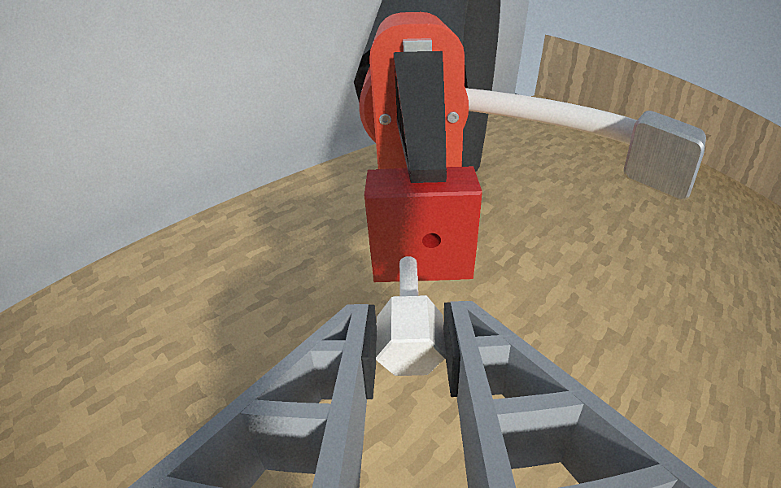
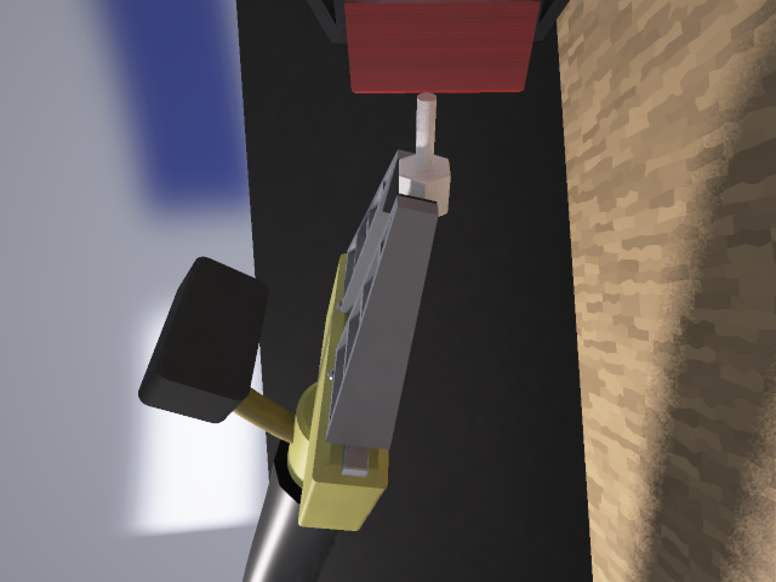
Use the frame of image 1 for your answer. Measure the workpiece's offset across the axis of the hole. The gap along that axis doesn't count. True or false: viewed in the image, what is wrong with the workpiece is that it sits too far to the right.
False
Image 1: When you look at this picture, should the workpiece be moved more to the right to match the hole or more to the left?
right
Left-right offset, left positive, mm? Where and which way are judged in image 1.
7.4 mm
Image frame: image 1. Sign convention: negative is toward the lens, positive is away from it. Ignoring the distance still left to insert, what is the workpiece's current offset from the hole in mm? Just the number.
-0.8
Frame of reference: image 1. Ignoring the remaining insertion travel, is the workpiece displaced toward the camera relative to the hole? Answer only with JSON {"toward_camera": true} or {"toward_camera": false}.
{"toward_camera": true}
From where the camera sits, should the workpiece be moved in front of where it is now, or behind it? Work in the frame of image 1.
behind
